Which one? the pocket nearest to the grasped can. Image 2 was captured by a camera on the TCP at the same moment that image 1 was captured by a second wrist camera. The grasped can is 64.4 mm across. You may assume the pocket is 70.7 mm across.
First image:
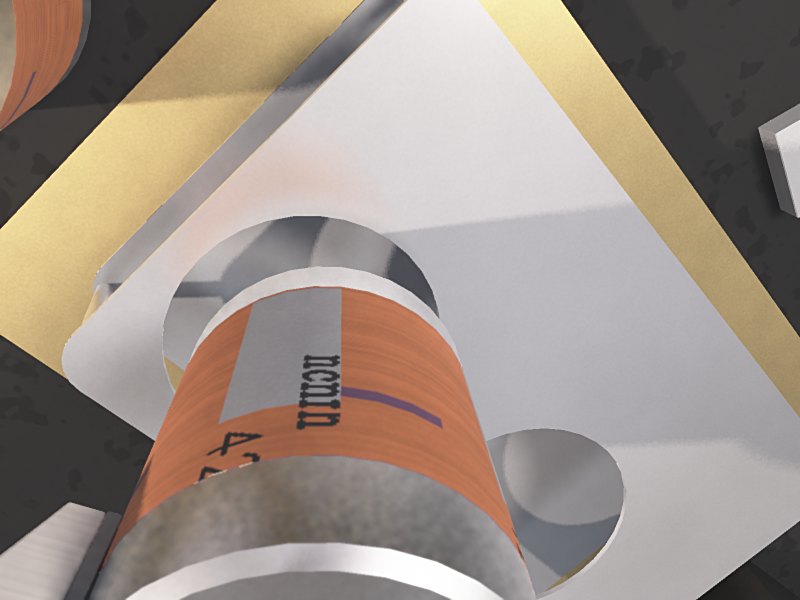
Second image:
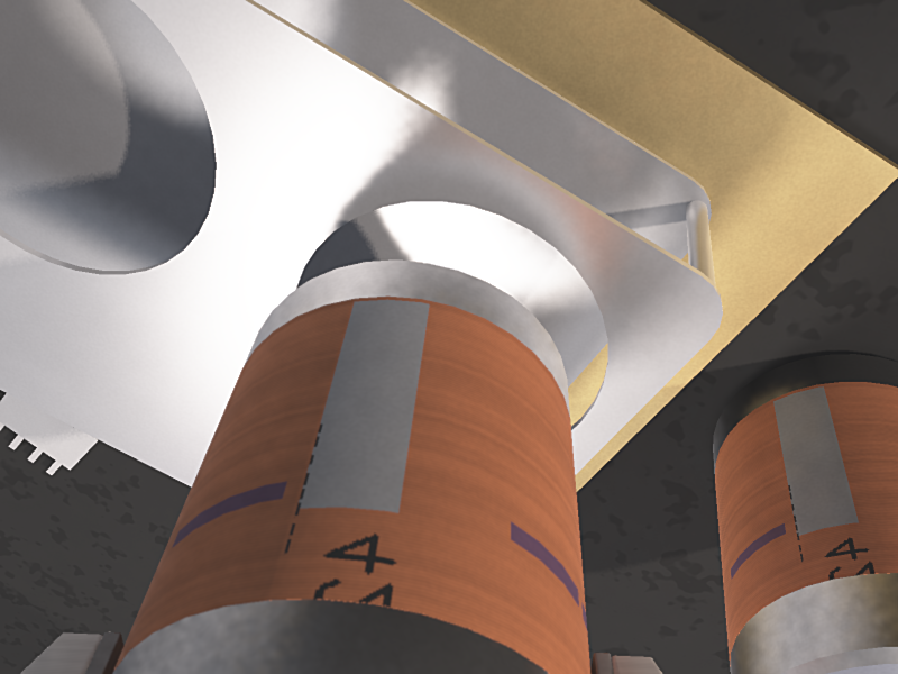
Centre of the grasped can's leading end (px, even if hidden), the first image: [327, 391]
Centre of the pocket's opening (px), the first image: [306, 347]
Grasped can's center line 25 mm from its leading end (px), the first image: [325, 451]
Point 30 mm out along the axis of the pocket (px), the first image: [317, 412]
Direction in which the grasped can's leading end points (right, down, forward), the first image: [-0.07, -0.38, 0.92]
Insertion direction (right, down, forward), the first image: [-0.19, -0.42, 0.89]
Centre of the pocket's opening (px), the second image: [445, 347]
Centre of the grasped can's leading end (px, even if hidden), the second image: [408, 390]
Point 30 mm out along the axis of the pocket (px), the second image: [414, 439]
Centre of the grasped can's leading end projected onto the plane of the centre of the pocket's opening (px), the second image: [427, 340]
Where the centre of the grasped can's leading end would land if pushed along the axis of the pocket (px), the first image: [320, 355]
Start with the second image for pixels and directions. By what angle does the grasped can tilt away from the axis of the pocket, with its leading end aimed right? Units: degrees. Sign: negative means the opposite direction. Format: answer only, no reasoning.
-8
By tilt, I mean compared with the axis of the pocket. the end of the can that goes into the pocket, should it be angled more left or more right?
right
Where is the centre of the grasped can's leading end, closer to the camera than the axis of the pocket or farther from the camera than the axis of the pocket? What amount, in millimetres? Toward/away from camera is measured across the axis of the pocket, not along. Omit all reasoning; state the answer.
0.1 mm closer
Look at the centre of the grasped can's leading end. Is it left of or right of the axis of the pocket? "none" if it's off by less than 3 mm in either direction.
Left
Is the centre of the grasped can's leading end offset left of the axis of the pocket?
Yes
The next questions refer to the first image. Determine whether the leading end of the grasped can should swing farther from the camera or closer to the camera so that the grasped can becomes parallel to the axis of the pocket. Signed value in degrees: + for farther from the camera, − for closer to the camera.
-4
